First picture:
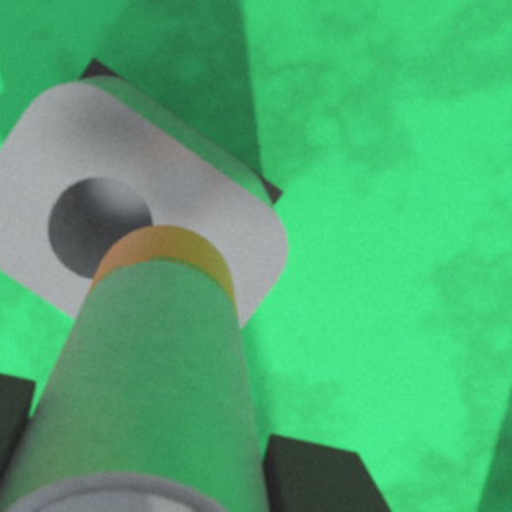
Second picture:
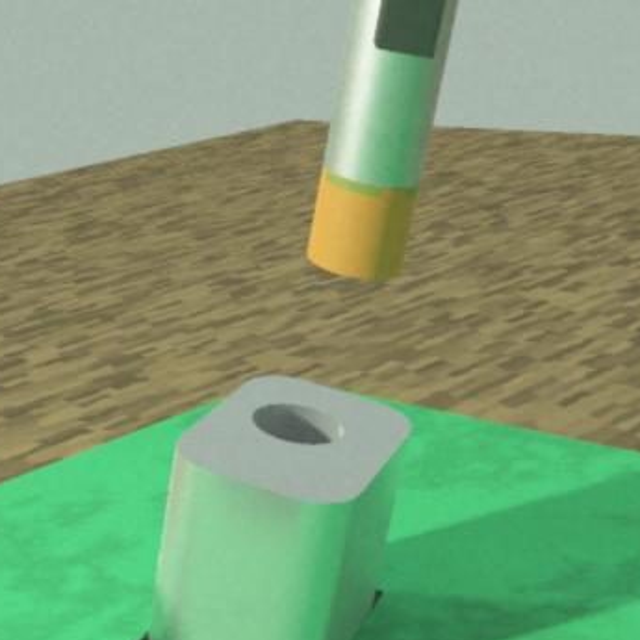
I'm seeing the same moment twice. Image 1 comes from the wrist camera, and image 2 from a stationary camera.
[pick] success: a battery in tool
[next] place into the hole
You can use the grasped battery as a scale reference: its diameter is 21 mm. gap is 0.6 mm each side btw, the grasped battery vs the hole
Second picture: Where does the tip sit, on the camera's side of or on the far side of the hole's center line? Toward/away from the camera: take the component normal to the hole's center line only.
Camera's side

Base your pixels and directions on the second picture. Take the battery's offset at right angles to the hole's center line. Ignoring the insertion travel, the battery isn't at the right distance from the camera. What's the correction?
Move it farther from the camera.

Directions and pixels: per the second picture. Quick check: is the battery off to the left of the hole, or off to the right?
It's off to the right.
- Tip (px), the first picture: x=164, y=292
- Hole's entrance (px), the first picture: x=100, y=229
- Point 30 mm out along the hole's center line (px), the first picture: x=79, y=268
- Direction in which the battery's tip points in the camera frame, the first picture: [0.00, -0.16, 0.99]
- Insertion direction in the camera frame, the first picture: [0.00, -0.16, 0.99]
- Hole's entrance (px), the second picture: x=297, y=423
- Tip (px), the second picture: x=354, y=263
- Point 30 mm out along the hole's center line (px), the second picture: x=319, y=307
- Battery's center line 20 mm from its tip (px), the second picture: x=371, y=174
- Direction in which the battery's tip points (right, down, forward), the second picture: [-0.18, 0.89, 0.42]
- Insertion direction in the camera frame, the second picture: [-0.18, 0.89, 0.42]
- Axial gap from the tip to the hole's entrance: 46.3 mm
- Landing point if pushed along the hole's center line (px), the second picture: x=317, y=452
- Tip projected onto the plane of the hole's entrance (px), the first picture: x=173, y=225
